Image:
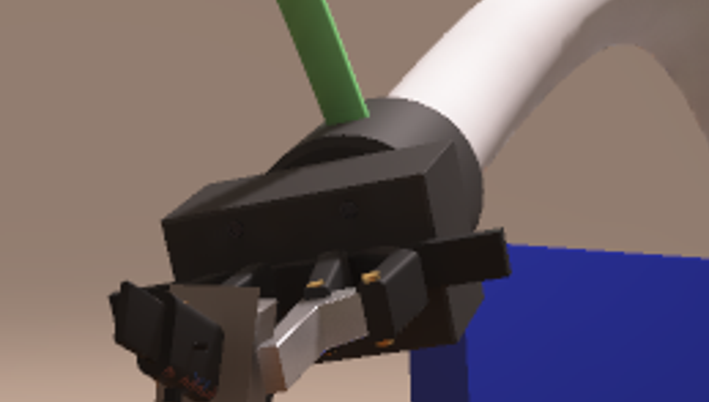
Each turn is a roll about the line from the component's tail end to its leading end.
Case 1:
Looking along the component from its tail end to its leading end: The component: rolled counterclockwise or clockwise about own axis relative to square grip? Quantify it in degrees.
Counterclockwise, 10 degrees
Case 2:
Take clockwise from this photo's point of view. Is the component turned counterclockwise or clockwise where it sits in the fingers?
Clockwise
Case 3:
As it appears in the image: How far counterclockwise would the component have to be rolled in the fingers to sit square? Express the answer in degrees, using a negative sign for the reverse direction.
+10
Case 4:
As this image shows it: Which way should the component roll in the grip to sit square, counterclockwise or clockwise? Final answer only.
Counterclockwise
